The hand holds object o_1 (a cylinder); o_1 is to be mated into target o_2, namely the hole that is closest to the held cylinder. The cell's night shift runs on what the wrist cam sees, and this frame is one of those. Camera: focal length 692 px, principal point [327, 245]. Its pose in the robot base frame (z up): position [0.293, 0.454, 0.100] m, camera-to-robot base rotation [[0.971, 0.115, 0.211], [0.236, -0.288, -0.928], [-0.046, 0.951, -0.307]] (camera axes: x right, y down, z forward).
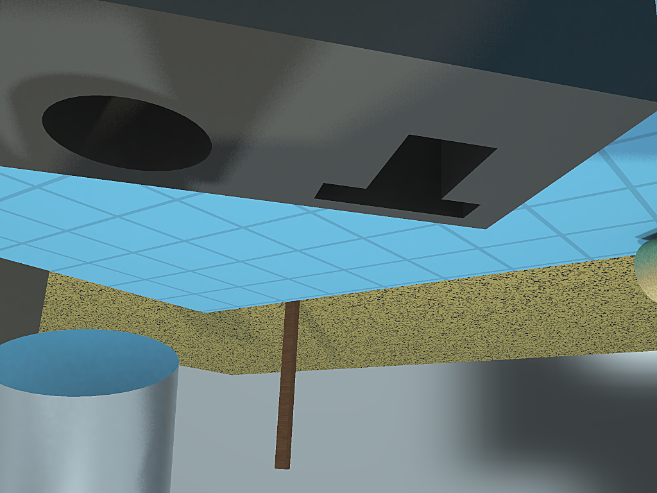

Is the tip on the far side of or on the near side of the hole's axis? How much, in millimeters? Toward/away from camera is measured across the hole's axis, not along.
4.1 mm to the near side
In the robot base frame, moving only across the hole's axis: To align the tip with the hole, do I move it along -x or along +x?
+x
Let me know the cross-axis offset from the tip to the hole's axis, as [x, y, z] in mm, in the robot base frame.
[1.3, -4.2, 0.0]
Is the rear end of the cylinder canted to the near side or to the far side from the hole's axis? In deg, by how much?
28° to the far side
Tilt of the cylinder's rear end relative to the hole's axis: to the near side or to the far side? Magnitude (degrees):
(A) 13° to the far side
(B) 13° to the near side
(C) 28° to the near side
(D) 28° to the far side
D
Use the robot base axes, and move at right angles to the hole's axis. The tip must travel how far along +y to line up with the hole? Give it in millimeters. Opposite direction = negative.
-4.2
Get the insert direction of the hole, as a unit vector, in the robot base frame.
[0.00, 0.00, -1.00]
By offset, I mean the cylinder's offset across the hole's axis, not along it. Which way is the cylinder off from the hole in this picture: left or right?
left
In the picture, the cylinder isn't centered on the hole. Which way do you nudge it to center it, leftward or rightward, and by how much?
Rightward, 1.7 mm
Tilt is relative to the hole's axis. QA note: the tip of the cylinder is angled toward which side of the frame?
Left
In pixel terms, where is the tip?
[85, 358]
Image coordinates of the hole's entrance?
[129, 137]
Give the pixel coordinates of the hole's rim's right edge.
[210, 152]
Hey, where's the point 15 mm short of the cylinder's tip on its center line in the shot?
[81, 446]
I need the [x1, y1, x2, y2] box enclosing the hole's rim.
[42, 95, 211, 171]
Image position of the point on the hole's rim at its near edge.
[135, 99]
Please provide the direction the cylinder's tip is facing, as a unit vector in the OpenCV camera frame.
[0.11, -0.98, -0.18]
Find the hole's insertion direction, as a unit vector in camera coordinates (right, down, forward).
[0.05, -0.95, 0.31]
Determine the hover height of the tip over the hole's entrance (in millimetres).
40.8
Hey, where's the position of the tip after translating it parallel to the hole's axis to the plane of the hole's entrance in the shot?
[120, 125]
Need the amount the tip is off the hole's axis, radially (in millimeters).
4.4
